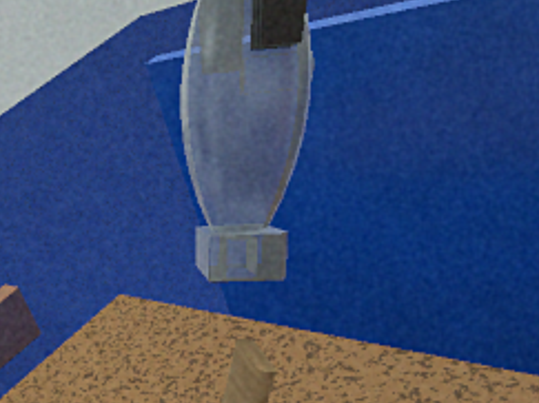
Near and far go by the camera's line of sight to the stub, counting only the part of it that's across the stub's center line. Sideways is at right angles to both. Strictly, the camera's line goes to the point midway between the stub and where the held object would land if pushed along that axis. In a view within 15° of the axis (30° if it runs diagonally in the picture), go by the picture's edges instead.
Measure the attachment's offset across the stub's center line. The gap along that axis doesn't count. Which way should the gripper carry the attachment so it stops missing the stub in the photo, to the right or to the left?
It should carry it to the right.
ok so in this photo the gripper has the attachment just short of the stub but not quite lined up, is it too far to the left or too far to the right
too far to the left
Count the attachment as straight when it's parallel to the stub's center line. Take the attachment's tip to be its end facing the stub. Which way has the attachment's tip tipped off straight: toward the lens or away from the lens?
Toward the lens, by 11°.
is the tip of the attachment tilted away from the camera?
no
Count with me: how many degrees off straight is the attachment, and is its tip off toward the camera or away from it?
11 degrees, toward the camera.
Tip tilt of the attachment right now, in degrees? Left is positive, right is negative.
-10°
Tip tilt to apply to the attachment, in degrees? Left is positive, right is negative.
+10°
